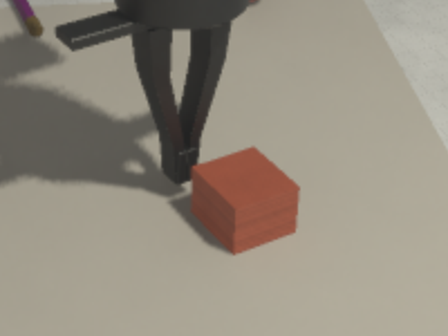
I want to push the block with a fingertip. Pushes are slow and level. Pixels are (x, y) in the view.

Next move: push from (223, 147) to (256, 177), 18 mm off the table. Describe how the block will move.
It slides, and turns clockwise by about 20° (seen from above).
